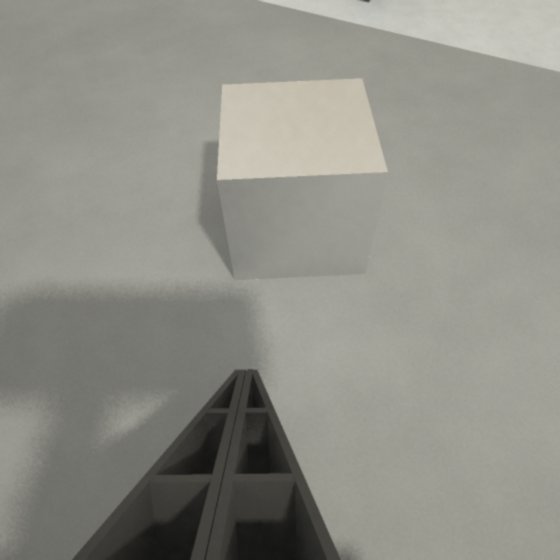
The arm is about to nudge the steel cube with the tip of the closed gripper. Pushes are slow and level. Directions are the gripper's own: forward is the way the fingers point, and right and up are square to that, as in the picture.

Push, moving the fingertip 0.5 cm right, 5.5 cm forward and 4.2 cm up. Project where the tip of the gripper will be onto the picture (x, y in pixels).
(270, 192)

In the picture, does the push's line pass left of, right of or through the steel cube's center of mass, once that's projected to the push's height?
Left of it

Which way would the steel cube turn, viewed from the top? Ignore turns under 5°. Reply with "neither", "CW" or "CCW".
CW
